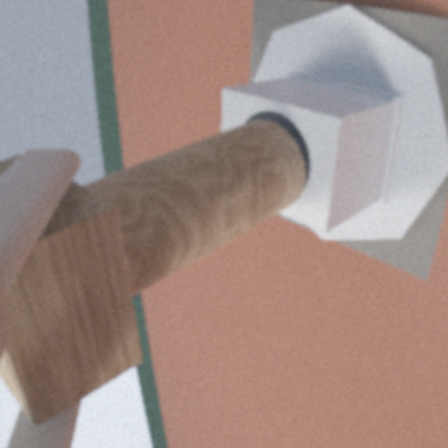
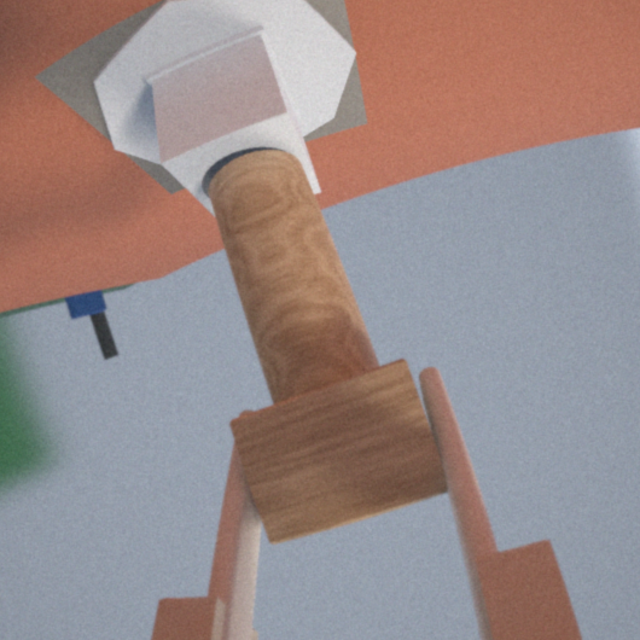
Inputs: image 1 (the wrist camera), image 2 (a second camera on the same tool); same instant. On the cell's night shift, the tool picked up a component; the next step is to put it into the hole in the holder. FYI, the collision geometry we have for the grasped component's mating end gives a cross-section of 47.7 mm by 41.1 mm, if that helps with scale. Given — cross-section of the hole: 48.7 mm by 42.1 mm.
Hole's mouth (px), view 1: (271, 157)
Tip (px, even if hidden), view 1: (269, 164)
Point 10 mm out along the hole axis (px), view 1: (257, 162)
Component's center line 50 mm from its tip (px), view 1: (184, 204)
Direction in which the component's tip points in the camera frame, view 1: [0.70, -0.35, 0.62]
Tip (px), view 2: (255, 179)
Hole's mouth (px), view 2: (250, 177)
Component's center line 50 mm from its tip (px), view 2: (290, 281)
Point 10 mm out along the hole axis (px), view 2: (254, 196)
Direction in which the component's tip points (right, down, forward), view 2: [-0.32, -0.94, 0.10]
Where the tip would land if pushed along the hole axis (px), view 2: (254, 174)
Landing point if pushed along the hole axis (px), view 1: (273, 162)

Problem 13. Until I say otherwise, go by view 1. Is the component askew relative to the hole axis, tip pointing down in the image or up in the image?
Up

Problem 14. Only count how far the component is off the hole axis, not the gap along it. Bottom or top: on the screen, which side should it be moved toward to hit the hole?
top

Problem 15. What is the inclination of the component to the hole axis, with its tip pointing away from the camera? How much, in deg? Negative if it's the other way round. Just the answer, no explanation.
-2

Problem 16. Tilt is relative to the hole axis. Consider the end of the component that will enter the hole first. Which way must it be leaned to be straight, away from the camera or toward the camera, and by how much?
Away from the camera, 2°

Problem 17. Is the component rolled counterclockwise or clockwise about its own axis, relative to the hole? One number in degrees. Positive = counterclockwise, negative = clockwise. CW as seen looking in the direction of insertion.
0
